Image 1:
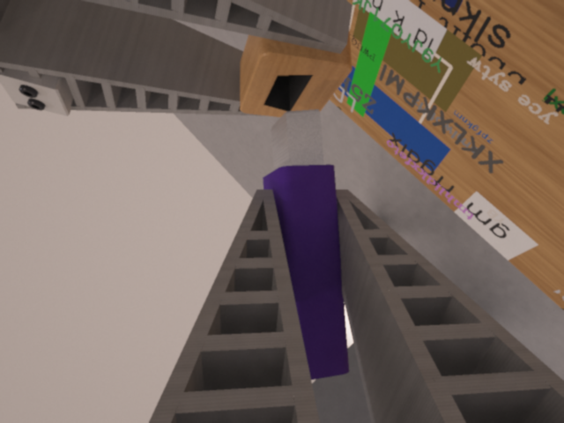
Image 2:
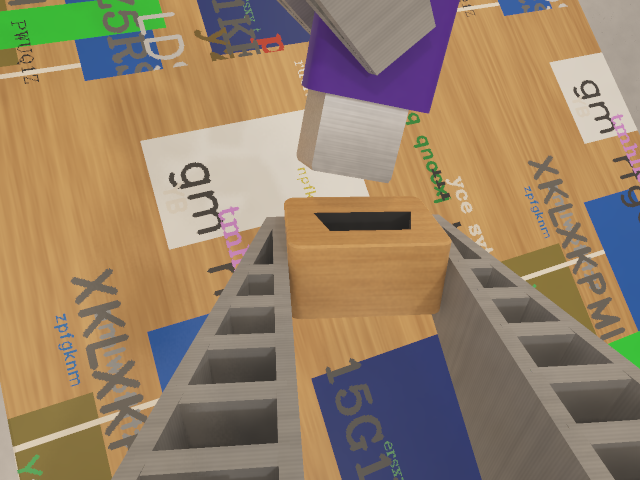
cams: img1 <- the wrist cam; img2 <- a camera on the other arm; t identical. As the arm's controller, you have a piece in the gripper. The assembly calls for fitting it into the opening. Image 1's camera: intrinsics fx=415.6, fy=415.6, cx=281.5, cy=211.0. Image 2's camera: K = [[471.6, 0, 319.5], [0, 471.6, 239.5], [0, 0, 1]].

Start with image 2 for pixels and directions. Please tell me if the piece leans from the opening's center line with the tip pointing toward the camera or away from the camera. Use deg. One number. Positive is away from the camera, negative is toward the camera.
-7.8
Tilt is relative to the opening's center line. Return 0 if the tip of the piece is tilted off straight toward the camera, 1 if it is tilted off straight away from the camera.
0
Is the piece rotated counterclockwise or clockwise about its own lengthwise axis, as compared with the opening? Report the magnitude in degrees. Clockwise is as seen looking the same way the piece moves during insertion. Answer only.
counterclockwise, 0.8 deg
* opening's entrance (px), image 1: (285, 93)
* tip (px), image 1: (292, 119)
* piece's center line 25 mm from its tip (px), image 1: (299, 214)
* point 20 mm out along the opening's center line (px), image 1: (287, 160)
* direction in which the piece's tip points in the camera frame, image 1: [-0.07, -1.00, 0.04]
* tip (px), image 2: (347, 172)
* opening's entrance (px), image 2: (366, 220)
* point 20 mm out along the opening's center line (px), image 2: (374, 121)
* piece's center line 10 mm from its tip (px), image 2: (358, 120)
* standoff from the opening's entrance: 10.2 mm
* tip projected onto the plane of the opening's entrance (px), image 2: (344, 220)
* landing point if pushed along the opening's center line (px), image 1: (291, 84)
